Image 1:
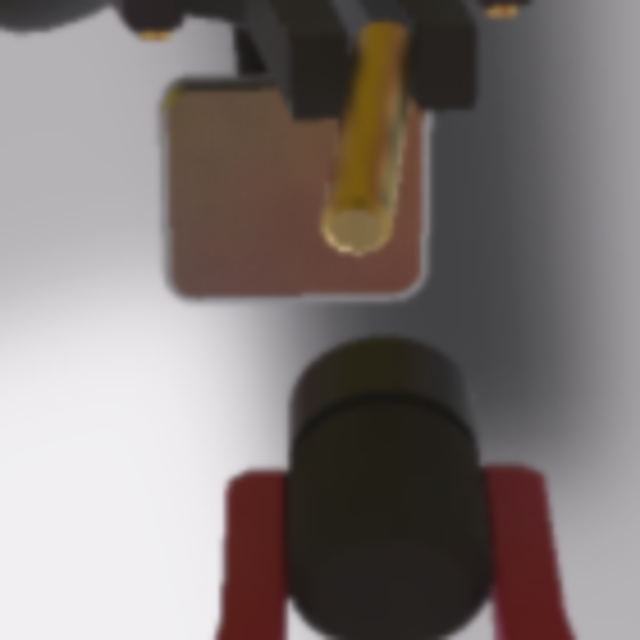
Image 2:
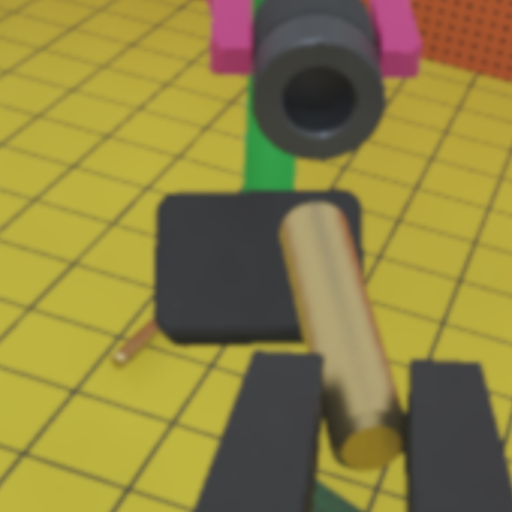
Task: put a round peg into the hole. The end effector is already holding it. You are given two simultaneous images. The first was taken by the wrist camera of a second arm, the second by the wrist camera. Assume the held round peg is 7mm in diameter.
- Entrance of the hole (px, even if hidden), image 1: (380, 408)
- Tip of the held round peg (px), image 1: (355, 230)
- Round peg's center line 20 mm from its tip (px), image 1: (374, 111)
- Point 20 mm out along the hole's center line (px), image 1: (373, 279)
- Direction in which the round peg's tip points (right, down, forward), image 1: [-0.15, 0.74, -0.65]
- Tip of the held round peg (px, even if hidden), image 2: (312, 225)
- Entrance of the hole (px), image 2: (319, 102)
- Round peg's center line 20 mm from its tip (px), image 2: (346, 351)
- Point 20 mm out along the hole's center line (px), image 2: (327, 181)
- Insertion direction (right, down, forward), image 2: [-0.08, -0.42, 0.90]
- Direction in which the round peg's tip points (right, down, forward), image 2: [-0.20, -0.50, 0.84]
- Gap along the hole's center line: 24 mm
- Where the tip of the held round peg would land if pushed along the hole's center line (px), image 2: (304, 126)
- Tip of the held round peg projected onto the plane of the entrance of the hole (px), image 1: (362, 379)

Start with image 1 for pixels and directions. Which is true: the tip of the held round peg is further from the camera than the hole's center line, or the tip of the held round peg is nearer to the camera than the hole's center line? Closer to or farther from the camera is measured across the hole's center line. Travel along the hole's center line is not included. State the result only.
Nearer

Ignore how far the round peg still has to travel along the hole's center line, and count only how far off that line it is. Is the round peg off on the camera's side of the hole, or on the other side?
the camera's side

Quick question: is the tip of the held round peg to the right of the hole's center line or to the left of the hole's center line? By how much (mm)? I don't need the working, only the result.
Left, 1 mm

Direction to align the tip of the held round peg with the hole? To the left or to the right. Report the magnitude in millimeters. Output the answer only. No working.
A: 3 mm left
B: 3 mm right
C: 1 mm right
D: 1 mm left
C

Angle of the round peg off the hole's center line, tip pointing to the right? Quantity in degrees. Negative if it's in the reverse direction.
-7

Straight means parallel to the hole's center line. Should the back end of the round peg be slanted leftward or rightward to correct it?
It should be slanted leftward.

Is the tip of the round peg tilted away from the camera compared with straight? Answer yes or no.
yes

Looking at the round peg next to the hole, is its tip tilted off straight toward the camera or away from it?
Its tip is tilted off away from the camera.

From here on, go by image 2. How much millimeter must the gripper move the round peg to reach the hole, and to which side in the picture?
2 mm to the right
